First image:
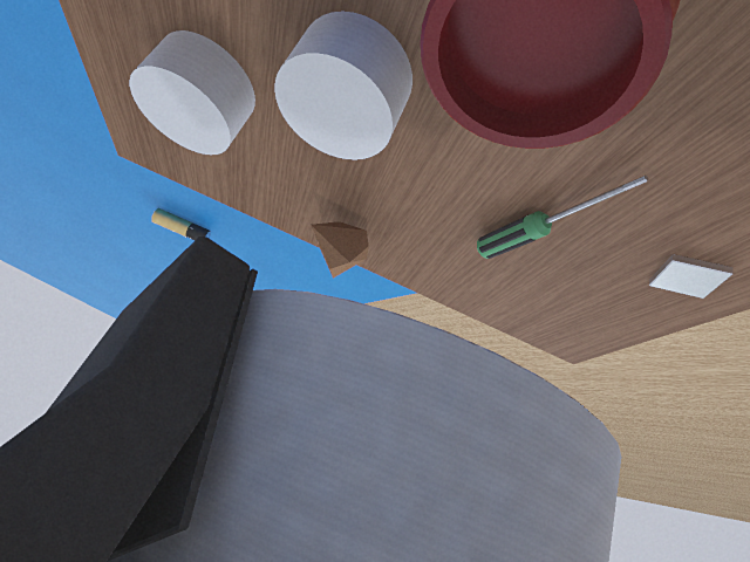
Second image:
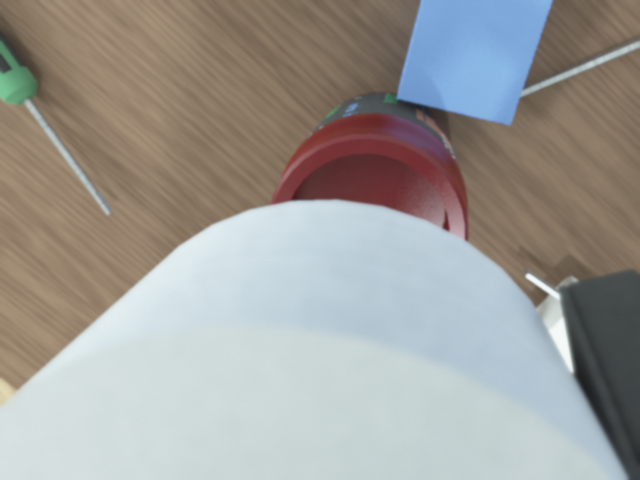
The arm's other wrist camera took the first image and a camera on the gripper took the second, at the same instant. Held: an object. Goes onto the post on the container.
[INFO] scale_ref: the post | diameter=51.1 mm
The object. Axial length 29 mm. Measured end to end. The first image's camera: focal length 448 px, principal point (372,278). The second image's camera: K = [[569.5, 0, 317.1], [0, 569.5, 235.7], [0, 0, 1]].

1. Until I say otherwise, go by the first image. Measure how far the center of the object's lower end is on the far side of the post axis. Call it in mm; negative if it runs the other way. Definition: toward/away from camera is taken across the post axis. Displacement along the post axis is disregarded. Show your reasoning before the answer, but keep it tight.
The first image: leading end at (401,395), post at (531,61)
The second image: leading end at (329,419), post at (365,235)
Let g be the gap along the axis, d the offset away from the first image's camera, and s the offset to the right in the first image
s ≈ -4.8 mm
In the first image it looks 44.2 mm out along the axis: 0.55 g + 0.83 d + 0.03 s = 44.2
In the second image it looks 0.2 mm across the axis (right is positive): -0.96 d - 0.26 s = 0.2
Solving: g = 79.0 mm, d = 1.1 mm
Answer: 1.1

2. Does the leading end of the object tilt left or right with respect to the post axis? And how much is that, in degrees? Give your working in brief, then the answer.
Leading end at (401,395)
20 mm back along its center line: (346,547)
If it were straight, that would be at (352,550)
The difference has a component of 6.1 px left
At about 8.24 px/mm, that's 6.1 / 8.24 = 0.7 mm
Its tail end leans asin(0.7 / 20) = 2° that way, so its leading end points right
Answer: 2 degrees right

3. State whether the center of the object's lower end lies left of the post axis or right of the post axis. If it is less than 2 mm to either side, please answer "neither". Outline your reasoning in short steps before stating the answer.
Leading end at (401,395), post at (531,61)
Gap along the axis ≈ 78.6 mm
Pushed straight on, it lands at (508,61)
Its miss has a component of 22.1 px left
Scale that way ≈ 4.63 px/mm
Offset = 22.1 / 4.63 = 4.8 mm
Answer: left
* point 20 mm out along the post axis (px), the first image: (514,122)
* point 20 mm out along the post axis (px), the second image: (358,266)
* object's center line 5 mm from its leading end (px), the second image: (324,446)
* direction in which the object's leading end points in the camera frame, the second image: [0.14, -0.31, 0.94]
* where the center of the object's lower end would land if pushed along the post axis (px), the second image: (369,217)

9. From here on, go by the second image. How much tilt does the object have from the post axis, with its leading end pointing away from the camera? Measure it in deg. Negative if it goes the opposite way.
2

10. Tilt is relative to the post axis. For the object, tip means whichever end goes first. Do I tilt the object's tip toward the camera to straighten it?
Yes.
